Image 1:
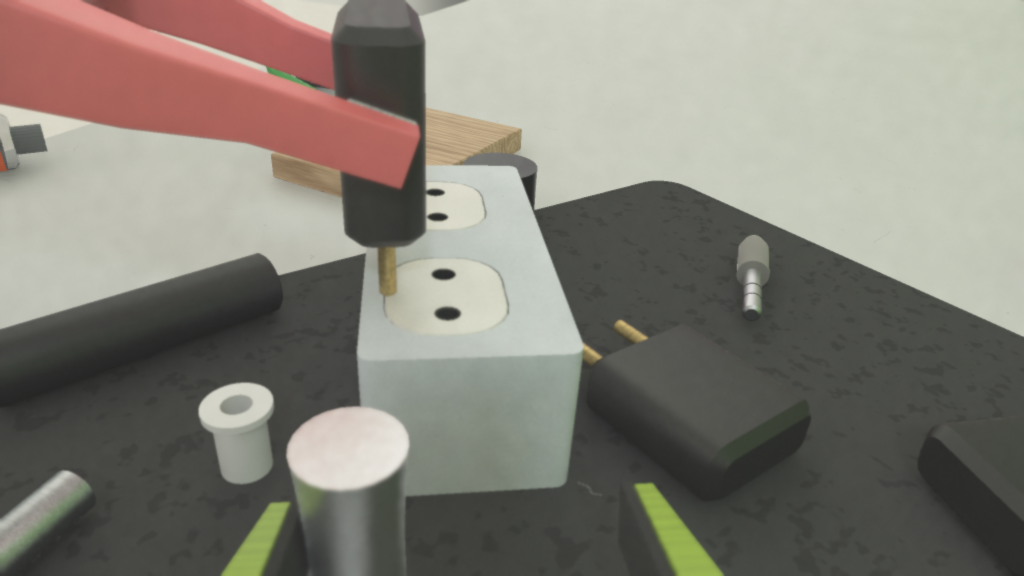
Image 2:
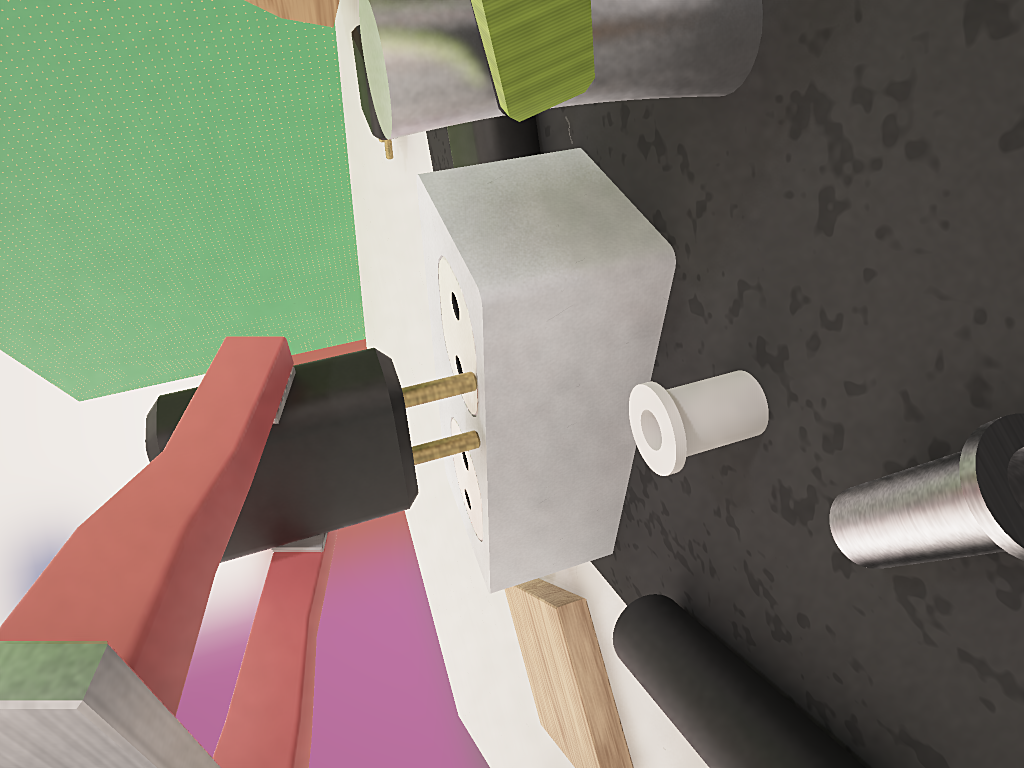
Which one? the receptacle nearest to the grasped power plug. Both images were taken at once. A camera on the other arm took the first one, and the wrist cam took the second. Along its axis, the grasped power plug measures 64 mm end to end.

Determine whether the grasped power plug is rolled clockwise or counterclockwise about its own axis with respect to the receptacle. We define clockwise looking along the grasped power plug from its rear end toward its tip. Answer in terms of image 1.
counterclockwise
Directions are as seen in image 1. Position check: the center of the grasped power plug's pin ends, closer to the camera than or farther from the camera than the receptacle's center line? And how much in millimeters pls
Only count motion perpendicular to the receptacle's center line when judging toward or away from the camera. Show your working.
Image 1: tip at [387, 274], receptacle at [445, 293]
Image 2: tip at [476, 410], receptacle at [457, 338]
Let g be the gap along the axis, d the offset away from image 1's camera, and s the offset to the right in image 1
s ≈ -14.5 mm
In image 1 it looks 4.8 mm out along the axis: 0.86 g + 0.51 d + 0.02 s = 4.8
In image 2 it looks 17.0 mm across the axis (down is positive): 0.73 d - 0.68 s = 17.0
Solving: g = 0.1 mm, d = 9.8 mm
=> farther, 9.8 mm
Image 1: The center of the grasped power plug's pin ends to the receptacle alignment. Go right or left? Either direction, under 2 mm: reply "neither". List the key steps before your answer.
Tip at [387, 274], receptacle at [445, 293]
Gap along the axis ≈ 0.2 mm
Pushed straight in, it lands at [387, 274]
Its miss has a component of 57.6 px left
Scale that way ≈ 3.98 px/mm
Offset = 57.6 / 3.98 = 14.5 mm
=> right
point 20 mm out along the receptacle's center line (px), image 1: [446, 219]
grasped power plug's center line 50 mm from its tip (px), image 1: [380, 78]
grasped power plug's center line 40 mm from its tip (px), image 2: [298, 456]
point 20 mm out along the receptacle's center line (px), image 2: [371, 358]
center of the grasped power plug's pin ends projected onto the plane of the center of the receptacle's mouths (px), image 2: [477, 410]
